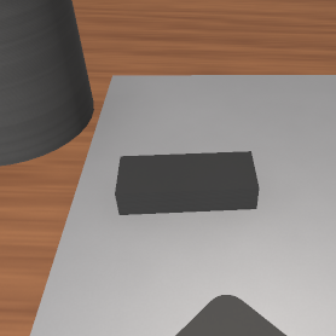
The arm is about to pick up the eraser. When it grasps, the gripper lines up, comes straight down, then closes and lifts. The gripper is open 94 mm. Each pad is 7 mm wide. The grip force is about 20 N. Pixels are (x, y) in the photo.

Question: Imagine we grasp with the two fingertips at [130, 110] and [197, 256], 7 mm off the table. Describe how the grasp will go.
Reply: It's held firmly, and lifts cleanly.
